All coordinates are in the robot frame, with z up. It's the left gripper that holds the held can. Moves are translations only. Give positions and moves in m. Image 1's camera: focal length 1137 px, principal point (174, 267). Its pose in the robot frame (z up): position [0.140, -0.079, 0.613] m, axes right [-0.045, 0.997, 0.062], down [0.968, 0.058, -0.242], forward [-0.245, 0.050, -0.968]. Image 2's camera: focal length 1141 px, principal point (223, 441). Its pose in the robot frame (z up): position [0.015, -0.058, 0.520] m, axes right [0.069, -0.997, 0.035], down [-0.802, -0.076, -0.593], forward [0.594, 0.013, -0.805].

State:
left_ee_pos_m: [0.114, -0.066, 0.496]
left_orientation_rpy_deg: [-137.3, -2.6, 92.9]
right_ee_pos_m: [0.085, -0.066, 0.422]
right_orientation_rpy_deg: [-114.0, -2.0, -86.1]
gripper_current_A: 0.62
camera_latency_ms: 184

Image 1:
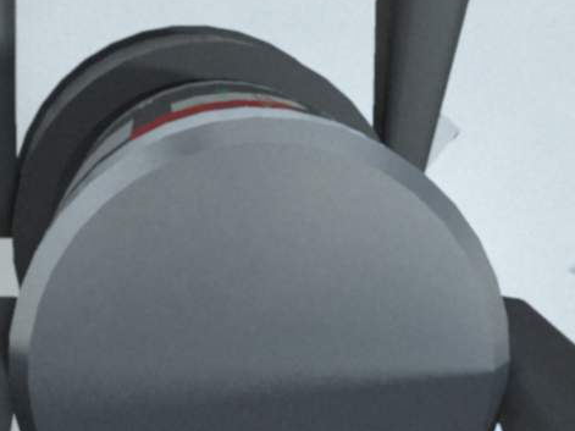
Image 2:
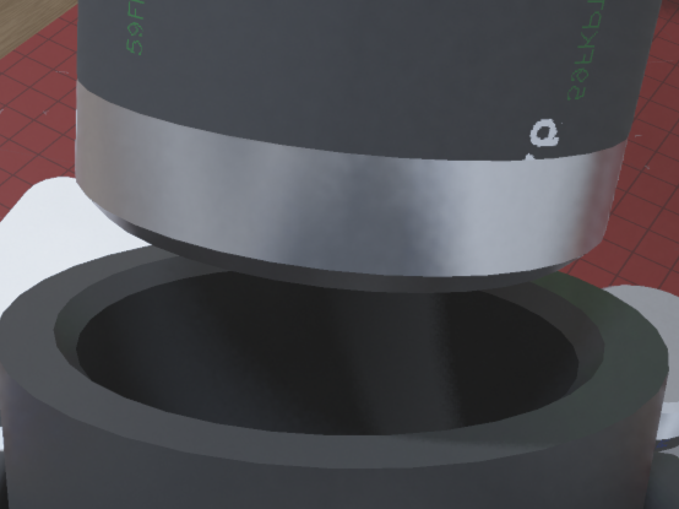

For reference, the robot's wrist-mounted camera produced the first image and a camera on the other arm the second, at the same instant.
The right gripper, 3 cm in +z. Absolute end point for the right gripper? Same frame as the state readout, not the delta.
[0.085, -0.066, 0.452]
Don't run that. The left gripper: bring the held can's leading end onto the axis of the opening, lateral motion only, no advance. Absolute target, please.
[0.117, -0.066, 0.494]
